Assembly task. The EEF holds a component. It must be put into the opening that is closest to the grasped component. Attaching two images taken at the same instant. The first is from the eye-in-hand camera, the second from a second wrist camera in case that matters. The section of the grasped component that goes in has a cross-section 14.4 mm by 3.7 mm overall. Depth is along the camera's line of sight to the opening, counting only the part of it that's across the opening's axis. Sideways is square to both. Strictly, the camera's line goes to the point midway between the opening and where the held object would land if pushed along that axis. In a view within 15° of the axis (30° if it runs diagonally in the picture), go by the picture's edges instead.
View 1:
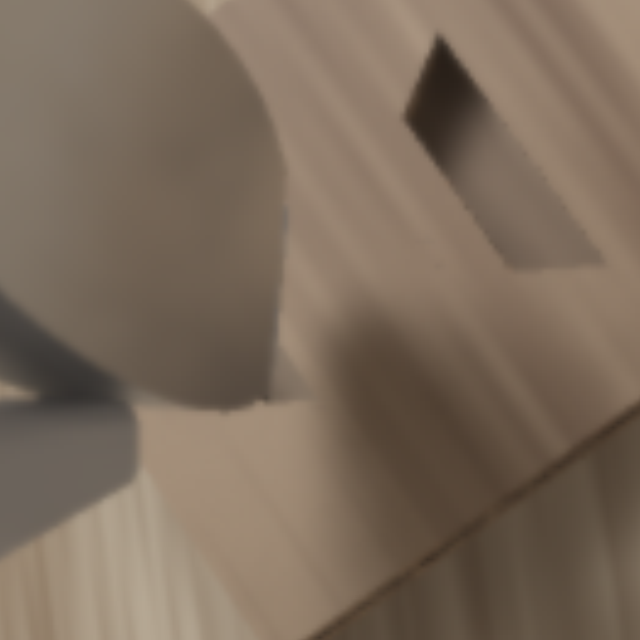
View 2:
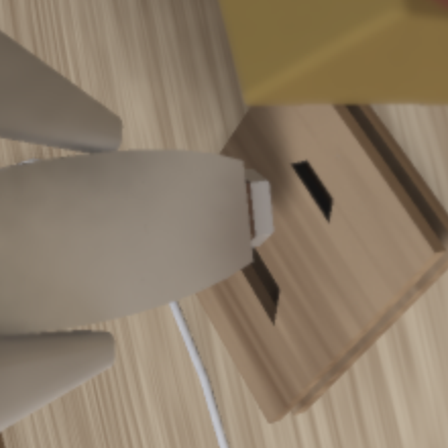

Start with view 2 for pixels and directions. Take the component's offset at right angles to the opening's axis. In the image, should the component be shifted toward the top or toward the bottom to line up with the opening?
Toward the top
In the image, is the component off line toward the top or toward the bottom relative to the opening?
Toward the bottom
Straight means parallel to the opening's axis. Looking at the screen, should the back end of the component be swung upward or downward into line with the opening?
upward
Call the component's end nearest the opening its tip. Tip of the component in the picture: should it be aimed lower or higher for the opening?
lower
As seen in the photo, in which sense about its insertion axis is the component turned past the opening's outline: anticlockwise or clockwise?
clockwise
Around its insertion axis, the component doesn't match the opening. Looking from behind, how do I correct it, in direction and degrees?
Counter-clockwise by 39°
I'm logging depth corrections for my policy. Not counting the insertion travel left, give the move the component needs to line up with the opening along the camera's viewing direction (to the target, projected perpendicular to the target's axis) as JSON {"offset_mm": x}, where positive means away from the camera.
{"offset_mm": -3.3}
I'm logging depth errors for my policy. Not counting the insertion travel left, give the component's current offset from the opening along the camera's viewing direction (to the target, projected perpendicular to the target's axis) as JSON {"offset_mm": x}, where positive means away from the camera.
{"offset_mm": 3.3}
